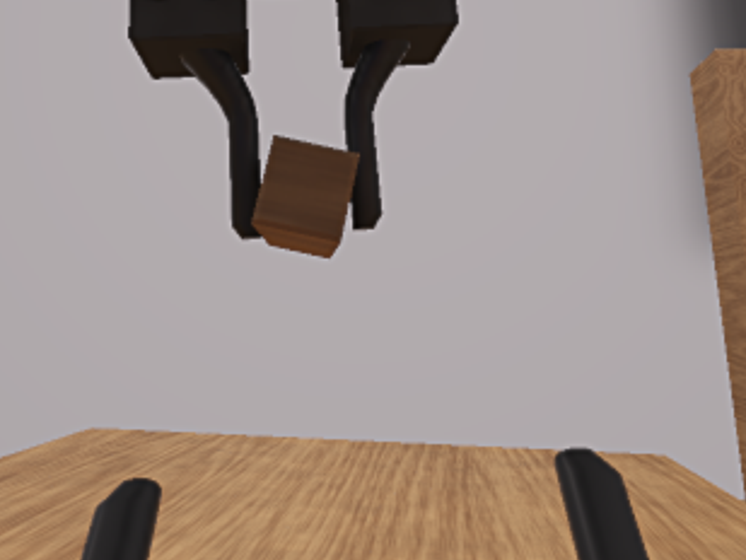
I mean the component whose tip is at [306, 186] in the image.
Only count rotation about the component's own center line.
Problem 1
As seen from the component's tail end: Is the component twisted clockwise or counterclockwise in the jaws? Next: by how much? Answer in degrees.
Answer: counterclockwise, 17 deg
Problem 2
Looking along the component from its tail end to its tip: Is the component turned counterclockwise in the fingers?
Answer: yes
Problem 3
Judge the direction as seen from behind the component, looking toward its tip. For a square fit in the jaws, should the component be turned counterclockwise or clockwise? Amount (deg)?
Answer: clockwise, 17 deg
